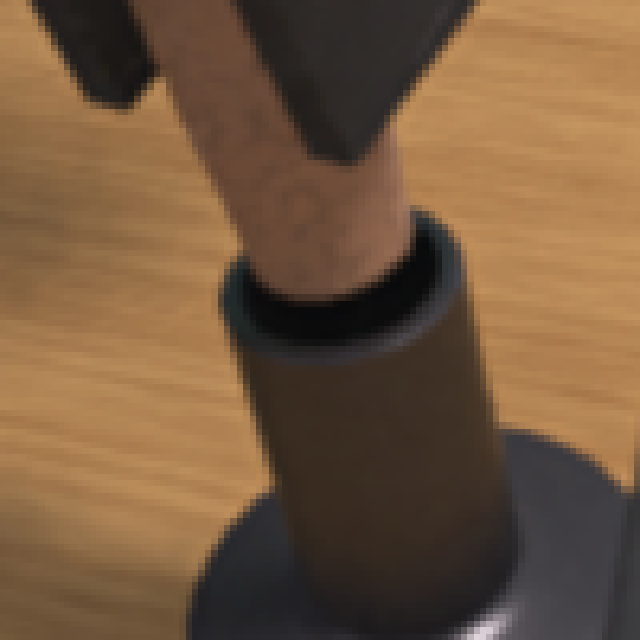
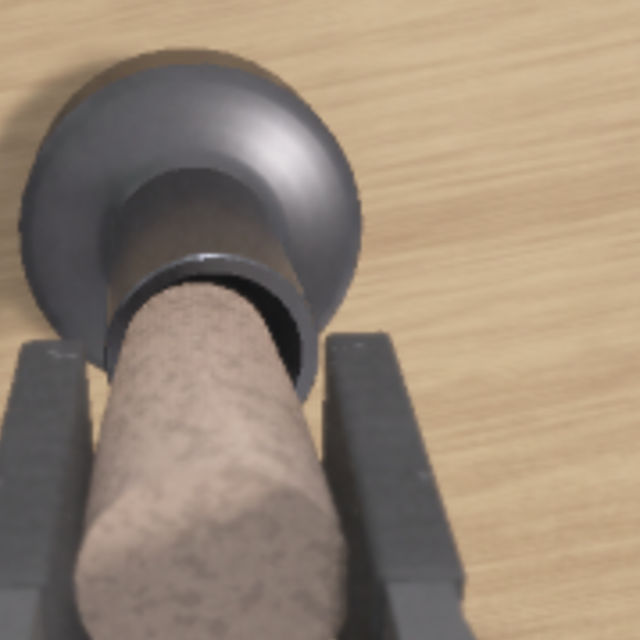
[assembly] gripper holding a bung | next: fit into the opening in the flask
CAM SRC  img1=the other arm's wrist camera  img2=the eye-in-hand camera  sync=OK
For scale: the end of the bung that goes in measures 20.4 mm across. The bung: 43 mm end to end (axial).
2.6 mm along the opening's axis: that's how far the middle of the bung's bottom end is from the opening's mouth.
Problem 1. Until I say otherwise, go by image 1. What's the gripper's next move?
Swing the bung's rear end 3° right, pivoting on its leading end. Shift the bung 3 mm closer to the camera. Then guide it straight in.
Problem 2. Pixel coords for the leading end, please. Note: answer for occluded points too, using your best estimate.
(332, 241)
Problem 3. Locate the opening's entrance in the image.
(341, 276)
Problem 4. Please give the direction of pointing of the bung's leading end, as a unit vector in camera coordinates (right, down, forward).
[0.10, 0.74, 0.66]
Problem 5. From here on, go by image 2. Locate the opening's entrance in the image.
(212, 358)
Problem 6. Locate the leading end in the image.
(196, 351)
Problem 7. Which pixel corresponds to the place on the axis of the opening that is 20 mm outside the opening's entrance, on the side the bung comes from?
(226, 436)
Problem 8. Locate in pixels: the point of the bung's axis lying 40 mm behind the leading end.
(212, 566)
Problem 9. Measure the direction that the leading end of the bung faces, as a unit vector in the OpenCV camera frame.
[0.01, -0.35, 0.94]
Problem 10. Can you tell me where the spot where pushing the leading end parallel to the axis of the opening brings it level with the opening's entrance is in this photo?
(195, 343)
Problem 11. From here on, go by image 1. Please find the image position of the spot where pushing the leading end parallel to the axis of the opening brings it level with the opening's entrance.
(336, 259)
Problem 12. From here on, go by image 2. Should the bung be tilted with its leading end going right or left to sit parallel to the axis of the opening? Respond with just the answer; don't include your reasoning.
Left
